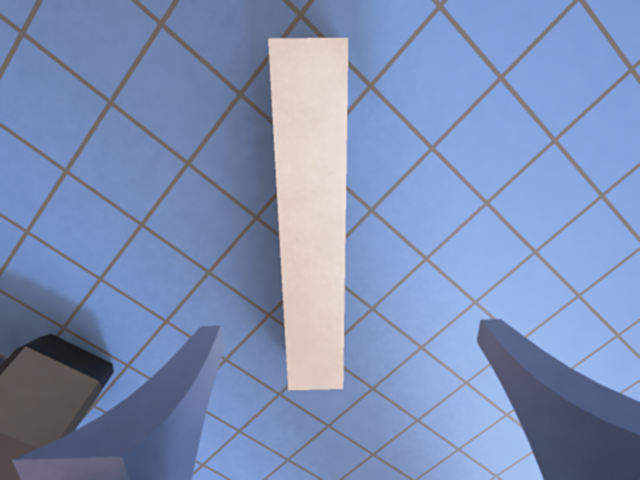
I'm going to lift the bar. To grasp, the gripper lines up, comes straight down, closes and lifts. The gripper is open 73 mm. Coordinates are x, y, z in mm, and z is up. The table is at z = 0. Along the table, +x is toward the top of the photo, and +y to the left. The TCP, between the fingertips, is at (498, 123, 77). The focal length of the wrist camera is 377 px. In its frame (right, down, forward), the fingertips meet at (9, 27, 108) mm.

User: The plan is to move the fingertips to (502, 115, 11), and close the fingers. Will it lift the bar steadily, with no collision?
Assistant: Yes
